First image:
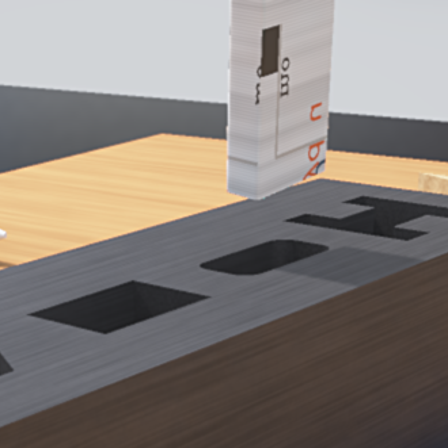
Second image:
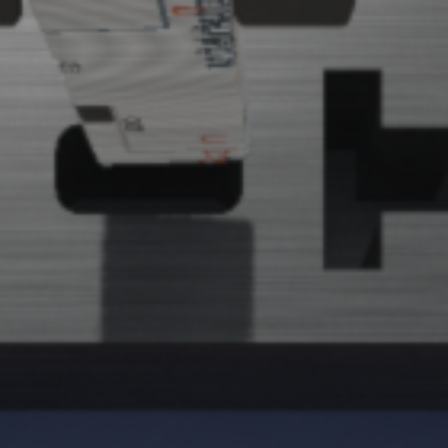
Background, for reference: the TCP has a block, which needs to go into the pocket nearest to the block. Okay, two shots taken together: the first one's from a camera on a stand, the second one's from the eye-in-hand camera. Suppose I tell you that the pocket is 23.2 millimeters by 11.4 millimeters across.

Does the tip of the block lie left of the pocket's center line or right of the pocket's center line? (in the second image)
Right
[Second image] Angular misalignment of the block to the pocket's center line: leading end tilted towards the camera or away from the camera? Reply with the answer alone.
Away
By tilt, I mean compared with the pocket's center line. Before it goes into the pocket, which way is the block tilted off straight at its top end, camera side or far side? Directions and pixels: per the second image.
Camera side
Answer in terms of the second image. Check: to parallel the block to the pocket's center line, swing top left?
No
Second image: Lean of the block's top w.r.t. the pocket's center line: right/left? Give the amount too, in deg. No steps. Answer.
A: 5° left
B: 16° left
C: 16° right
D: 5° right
A
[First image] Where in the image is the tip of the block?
(276, 181)
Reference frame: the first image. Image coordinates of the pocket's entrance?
(265, 256)
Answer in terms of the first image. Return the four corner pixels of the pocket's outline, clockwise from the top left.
(190, 266), (280, 237), (337, 247), (249, 277)
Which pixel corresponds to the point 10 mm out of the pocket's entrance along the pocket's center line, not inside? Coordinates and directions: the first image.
(266, 193)
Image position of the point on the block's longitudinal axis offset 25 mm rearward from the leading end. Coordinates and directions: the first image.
(283, 16)
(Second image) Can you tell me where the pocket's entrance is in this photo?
(149, 169)
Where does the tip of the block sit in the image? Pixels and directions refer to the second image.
(173, 135)
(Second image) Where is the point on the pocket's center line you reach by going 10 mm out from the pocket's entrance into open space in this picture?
(150, 140)
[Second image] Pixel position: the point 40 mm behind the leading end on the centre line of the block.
(145, 29)
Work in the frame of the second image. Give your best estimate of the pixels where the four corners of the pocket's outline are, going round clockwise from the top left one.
(55, 123), (243, 123), (243, 214), (55, 214)
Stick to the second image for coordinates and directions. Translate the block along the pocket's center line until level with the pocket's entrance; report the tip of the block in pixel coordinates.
(171, 168)
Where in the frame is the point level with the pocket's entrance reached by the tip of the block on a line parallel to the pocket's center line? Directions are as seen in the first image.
(275, 253)
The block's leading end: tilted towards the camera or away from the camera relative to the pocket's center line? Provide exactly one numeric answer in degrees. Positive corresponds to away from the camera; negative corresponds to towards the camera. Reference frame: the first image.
8
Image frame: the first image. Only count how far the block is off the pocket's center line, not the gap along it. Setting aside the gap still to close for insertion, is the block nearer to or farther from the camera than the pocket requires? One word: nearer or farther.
farther
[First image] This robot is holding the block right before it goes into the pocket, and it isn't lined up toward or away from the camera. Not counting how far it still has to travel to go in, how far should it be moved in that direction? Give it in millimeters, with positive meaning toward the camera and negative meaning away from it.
+2 mm
